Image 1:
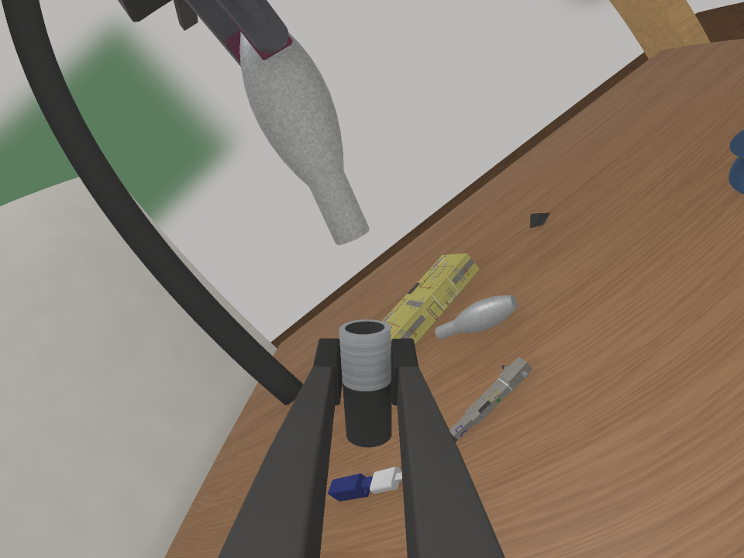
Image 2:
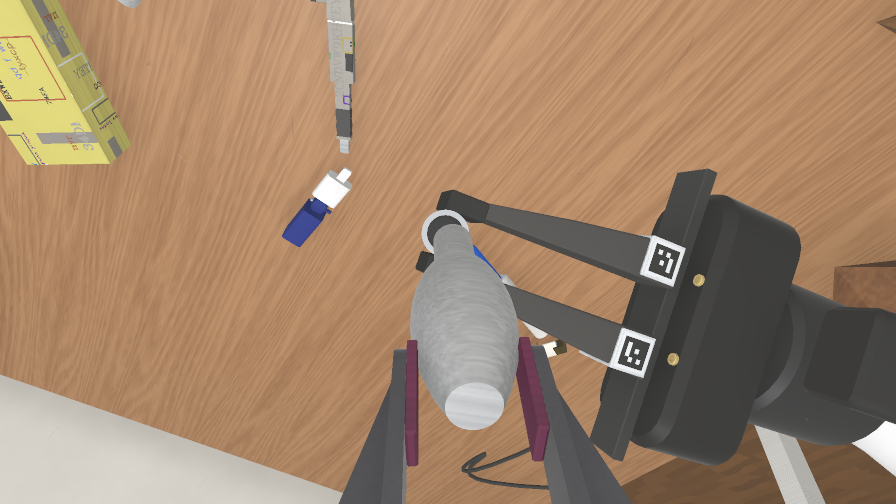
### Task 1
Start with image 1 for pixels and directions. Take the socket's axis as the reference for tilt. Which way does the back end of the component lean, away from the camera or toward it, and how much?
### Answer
Toward the camera, 7 degrees.
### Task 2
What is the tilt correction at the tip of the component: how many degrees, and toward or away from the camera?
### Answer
7° toward the camera
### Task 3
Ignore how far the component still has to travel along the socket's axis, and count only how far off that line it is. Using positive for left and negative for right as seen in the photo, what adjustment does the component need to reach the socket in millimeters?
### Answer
-2.7 mm
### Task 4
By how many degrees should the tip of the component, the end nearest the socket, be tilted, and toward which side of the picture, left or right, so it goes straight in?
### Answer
22° to the left
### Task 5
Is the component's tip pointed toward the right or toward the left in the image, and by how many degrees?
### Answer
Toward the right, 22°
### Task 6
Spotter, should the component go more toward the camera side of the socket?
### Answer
No
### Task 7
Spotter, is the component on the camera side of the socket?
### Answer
Yes
